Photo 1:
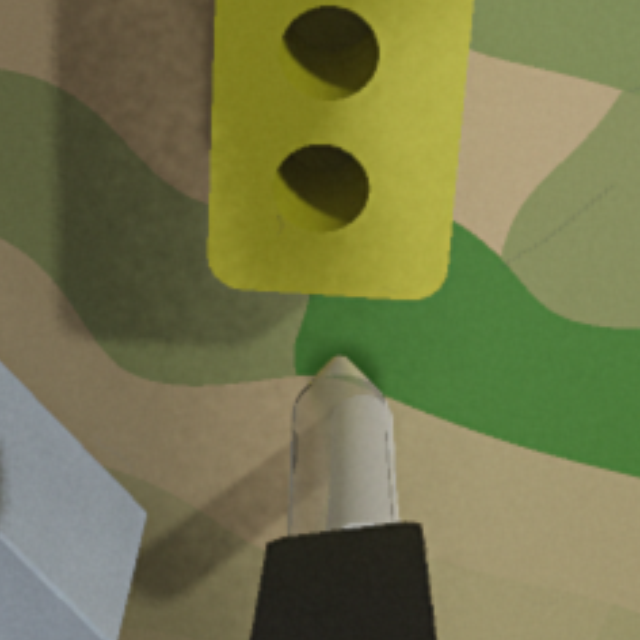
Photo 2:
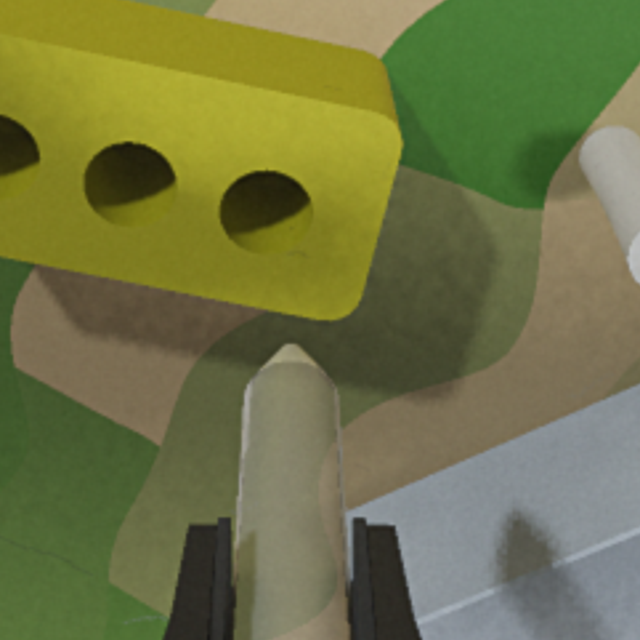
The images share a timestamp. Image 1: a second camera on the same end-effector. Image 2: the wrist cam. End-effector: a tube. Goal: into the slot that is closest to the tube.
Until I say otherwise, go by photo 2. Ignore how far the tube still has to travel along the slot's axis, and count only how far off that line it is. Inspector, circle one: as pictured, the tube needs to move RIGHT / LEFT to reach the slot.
Left

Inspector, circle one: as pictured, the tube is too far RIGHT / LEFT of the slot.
Right

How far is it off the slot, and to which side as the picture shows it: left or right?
3.6 mm to the right

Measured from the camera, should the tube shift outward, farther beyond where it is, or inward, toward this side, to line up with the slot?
Outward
